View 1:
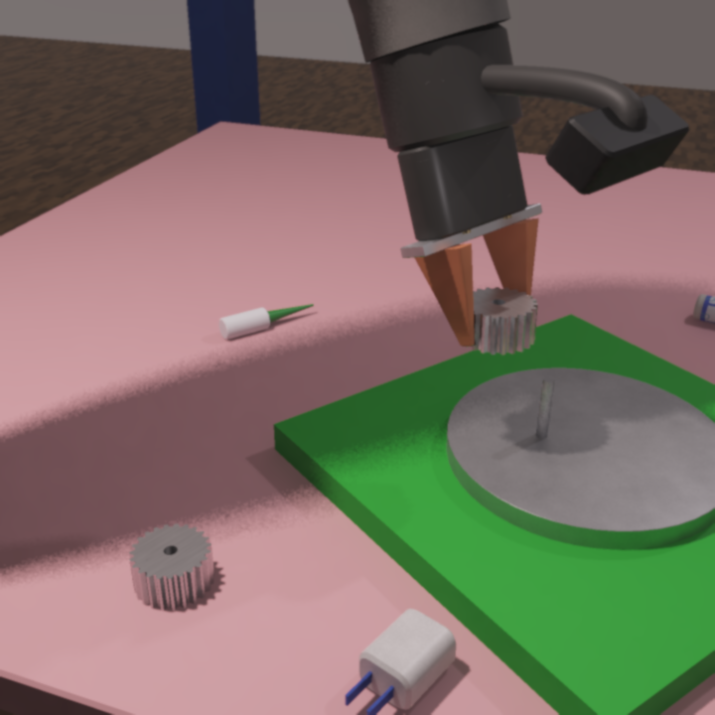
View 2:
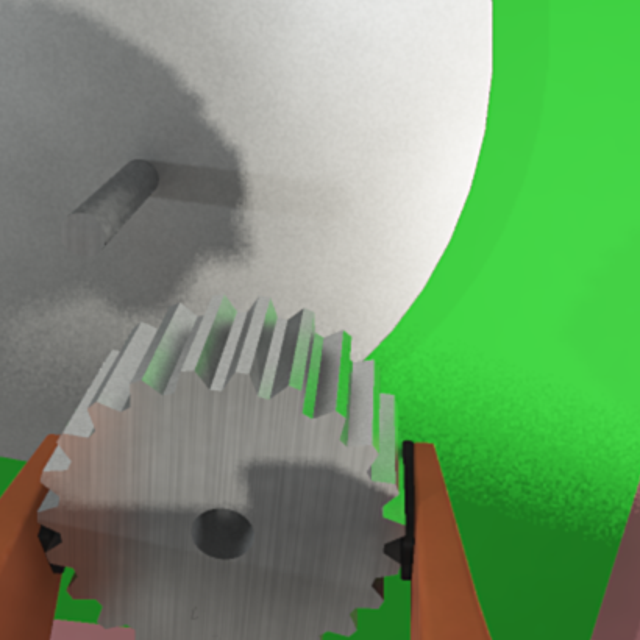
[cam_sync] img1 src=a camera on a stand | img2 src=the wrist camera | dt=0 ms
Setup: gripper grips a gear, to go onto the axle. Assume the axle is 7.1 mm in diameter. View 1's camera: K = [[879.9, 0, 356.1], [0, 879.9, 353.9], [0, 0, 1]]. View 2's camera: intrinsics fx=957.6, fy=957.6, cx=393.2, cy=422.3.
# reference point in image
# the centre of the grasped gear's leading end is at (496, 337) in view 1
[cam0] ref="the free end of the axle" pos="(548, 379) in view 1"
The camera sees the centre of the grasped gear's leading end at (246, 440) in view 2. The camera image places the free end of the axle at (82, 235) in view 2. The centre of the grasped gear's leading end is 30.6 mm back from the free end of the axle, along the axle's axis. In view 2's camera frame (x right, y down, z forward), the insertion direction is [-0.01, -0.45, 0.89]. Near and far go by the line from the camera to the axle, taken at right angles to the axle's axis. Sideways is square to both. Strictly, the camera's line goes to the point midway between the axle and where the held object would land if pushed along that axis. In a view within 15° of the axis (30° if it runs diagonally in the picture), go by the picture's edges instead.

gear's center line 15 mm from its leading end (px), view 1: (498, 313)
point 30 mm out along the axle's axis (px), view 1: (554, 334)
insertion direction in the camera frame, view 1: [-0.01, 0.87, 0.49]
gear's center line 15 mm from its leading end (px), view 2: (231, 501)
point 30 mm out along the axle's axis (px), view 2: (17, 300)
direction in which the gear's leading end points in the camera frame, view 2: [-0.01, -0.49, 0.87]
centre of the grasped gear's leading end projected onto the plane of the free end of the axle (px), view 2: (269, 353)
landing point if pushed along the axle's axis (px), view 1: (492, 383)
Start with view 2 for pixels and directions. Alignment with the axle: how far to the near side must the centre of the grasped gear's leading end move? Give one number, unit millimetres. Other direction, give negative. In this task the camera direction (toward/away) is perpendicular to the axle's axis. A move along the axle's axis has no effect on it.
1.9
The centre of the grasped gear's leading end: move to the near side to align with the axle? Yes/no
yes
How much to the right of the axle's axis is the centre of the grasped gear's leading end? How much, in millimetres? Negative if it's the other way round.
34.5
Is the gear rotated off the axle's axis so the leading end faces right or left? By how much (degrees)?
left, 1°
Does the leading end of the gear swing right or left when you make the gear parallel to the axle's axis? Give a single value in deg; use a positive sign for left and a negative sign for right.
-1
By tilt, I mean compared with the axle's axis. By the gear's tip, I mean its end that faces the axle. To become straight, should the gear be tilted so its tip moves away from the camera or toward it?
It should be tilted so its tip moves away from the camera.
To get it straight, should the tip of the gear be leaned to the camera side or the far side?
Lean it 2° to the far side.
